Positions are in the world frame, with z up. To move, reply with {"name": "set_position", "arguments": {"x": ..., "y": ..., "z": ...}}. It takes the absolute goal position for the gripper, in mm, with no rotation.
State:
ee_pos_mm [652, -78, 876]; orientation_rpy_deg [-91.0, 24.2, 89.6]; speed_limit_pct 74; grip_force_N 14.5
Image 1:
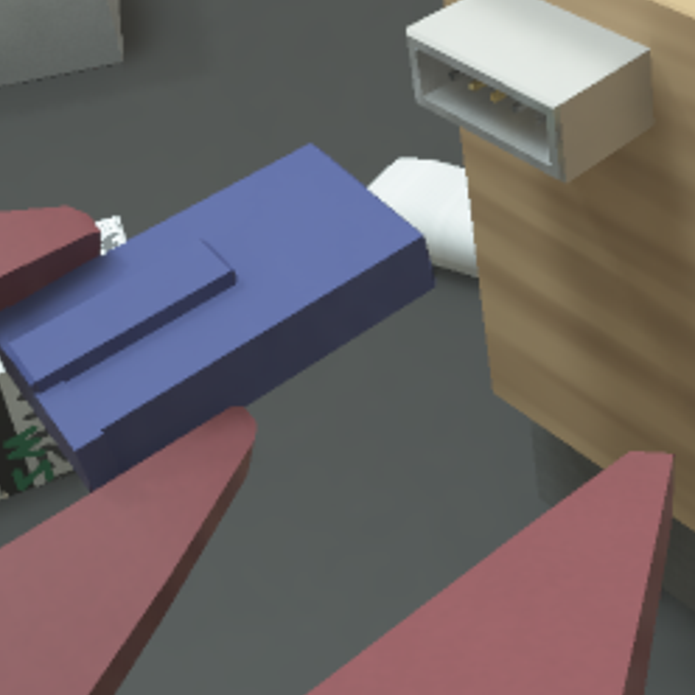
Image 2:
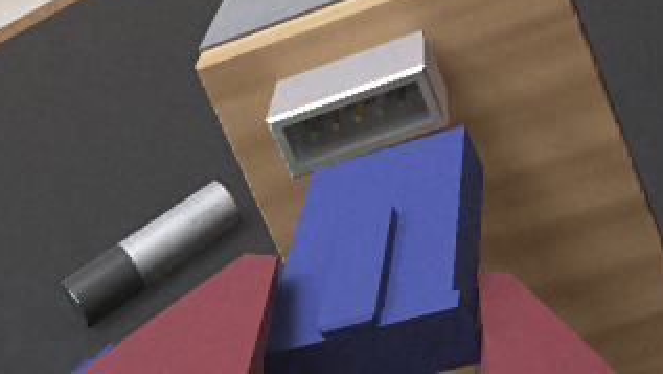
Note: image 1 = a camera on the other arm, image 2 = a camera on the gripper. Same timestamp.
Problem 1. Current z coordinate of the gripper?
876

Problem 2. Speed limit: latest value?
74%
